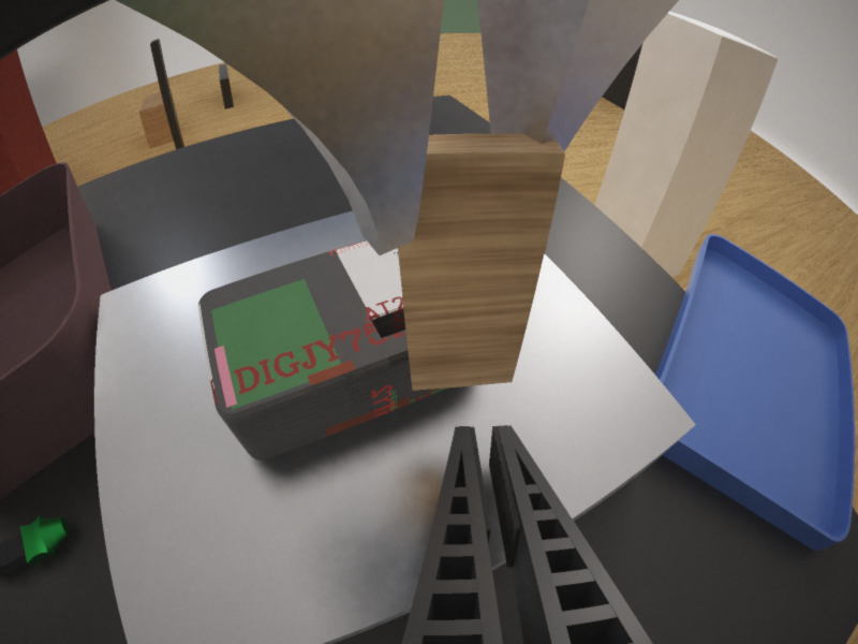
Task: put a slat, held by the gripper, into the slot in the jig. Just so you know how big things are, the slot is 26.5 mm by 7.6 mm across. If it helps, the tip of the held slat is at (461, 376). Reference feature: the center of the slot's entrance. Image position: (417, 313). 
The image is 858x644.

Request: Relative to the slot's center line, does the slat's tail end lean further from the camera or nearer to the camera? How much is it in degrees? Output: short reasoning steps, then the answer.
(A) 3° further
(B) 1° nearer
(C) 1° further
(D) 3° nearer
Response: If it were straight, the slat would be seen about 34° from end-on
It's seen about 31° from end-on
Its tail end leans 34 - 31 = 3° nearer to the camera, so its tip points further from the camera
Answer: D

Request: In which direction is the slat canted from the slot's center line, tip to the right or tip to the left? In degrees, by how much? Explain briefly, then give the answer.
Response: Tip at (461, 376)
50 mm back along its center line: (472, 216)
If it were straight, that would be at (493, 211)
The difference has a component of 20.4 px to the left
At about 5.99 px/mm, that's 20.4 / 5.99 = 3.4 mm
Its tail end leans asin(3.4 / 50) = 4° that way, so its tip points to the right
Answer: 4° right

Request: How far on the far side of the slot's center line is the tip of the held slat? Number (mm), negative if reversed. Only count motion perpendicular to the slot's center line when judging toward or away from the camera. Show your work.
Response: Tip at (461, 376), slot at (417, 313)
Gap along the axis ≈ 4.2 mm
Pushed straight in, it lands at (459, 385)
Its miss has a component of 66.8 px nearer to the camera
Scale that way ≈ 2.86 px/mm
Offset = 66.8 / 2.86 = 23.4 mm
Answer: -23.4

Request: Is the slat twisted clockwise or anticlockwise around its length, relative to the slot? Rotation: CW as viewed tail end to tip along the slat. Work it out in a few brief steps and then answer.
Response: Across its tip, its midline runs from (411, 379) to (509, 372)
Matched to the slot, that would run from (416, 396) to (502, 356)
So it's rolled about 23° clockwise
Answer: Clockwise

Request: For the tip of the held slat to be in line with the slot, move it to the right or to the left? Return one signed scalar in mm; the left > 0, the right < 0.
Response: 13.9

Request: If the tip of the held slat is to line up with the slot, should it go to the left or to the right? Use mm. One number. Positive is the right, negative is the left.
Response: -13.9

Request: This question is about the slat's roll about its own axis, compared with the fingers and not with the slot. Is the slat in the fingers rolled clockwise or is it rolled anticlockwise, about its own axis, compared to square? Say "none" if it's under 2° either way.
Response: Clockwise
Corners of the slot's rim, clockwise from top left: (370, 318), (449, 291), (462, 308), (381, 337)
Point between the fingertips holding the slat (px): (458, 213)
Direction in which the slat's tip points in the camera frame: [0.02, 0.62, 0.78]
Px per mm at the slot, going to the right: 3.4
